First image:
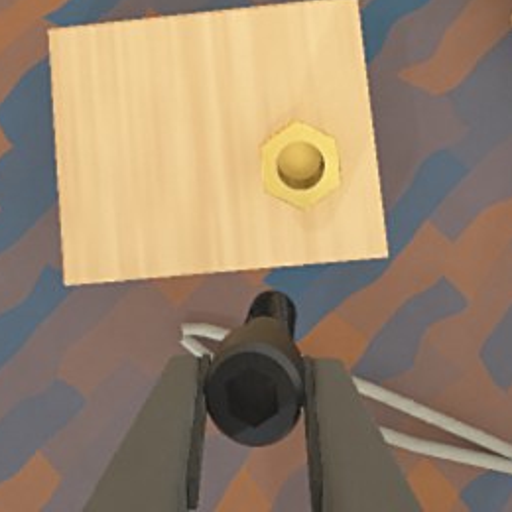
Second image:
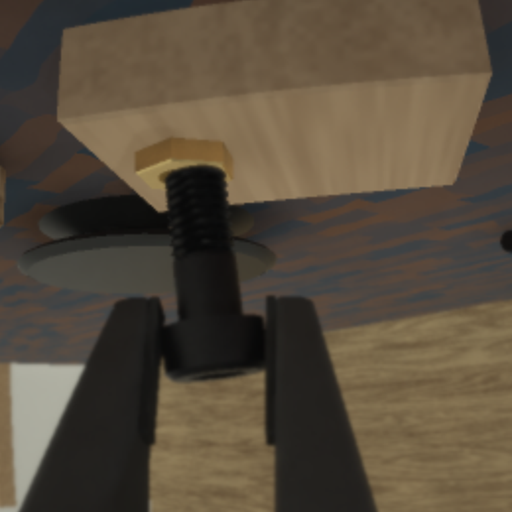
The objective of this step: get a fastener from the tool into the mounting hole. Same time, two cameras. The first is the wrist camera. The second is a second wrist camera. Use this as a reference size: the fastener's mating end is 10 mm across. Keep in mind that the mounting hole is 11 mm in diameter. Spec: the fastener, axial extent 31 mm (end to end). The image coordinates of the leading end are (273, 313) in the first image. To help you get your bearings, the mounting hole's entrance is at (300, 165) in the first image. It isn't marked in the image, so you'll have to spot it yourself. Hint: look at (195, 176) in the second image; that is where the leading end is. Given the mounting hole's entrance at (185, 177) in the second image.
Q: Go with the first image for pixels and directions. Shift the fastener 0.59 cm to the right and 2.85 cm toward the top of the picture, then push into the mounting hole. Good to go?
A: Not yet. Swing the fastener's rear end 5° to the right and 2° toward the top of the picture, pivoting on its leading end. Then make that move, and push it straight in.
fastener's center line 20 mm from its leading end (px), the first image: (261, 361)
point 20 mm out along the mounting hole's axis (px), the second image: (188, 276)
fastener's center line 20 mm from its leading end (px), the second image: (208, 301)
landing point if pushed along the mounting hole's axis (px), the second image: (193, 118)
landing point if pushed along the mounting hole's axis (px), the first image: (274, 296)

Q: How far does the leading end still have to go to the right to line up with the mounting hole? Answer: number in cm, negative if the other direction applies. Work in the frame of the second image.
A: -0.17

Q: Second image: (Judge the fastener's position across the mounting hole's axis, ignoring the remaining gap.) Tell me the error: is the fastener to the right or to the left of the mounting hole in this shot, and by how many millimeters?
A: To the right, 1.7 millimeters

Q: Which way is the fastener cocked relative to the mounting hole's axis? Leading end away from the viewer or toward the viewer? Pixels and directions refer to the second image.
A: away
